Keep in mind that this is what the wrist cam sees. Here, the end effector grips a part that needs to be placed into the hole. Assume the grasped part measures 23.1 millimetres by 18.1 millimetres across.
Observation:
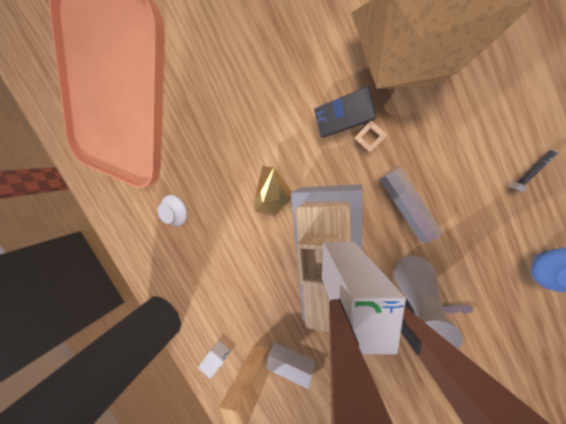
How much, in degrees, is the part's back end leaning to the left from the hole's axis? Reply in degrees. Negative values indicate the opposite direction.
-19
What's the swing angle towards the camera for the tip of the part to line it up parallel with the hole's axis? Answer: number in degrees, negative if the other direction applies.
9
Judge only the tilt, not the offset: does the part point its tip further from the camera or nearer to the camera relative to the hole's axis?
Further
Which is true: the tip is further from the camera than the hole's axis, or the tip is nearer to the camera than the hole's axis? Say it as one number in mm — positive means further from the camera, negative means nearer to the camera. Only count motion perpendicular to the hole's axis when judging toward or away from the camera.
-13.4
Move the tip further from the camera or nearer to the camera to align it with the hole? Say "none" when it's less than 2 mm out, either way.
Further
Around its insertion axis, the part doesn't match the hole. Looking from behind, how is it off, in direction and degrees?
Clockwise by 5°
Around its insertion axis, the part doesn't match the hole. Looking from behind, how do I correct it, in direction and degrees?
Counter-clockwise by 5°
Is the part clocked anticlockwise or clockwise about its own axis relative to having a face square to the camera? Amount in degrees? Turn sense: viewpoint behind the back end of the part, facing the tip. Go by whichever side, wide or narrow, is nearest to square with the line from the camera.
Clockwise, 30°
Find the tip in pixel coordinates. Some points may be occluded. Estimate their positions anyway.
(337,259)
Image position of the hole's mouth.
(316,266)
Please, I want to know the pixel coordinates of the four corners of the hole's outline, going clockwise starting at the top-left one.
(301,248), (329,250), (331,283), (303,280)
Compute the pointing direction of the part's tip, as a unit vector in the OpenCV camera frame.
[0.00, -0.22, 0.97]
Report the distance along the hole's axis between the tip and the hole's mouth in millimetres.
6.0 mm
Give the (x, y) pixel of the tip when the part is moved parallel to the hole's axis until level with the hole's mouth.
(338,255)
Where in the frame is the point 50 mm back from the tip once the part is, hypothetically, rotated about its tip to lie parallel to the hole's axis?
(322,322)
